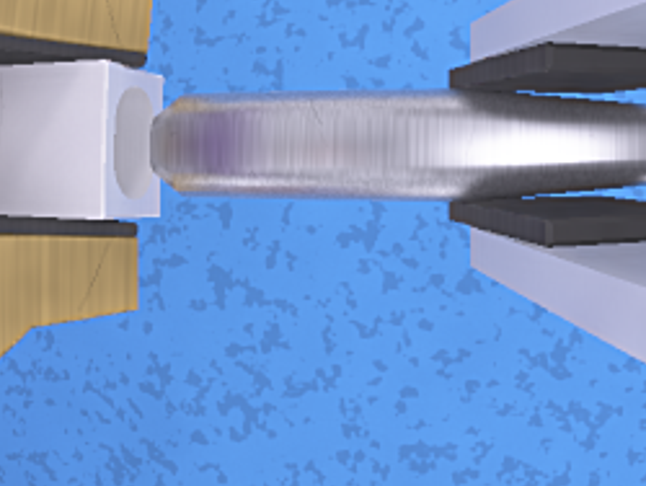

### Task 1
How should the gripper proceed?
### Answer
Move the held workpiece 0.14 cm farther from the camera. Then guide it straight in.
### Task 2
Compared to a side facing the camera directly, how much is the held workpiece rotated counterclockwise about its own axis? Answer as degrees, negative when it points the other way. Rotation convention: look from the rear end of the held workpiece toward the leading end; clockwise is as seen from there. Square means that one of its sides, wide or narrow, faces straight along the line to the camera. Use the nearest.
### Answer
-3
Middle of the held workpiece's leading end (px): (159, 145)
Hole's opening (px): (135, 142)
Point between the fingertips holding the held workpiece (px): (526, 144)
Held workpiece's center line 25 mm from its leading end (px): (344, 144)
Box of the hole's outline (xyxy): [113, 86, 154, 199]
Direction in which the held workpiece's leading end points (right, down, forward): [-0.99, 0.00, 0.11]
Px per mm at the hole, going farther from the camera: 3.8
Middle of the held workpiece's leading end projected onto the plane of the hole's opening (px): (129, 145)
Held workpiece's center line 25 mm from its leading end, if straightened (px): (344, 144)
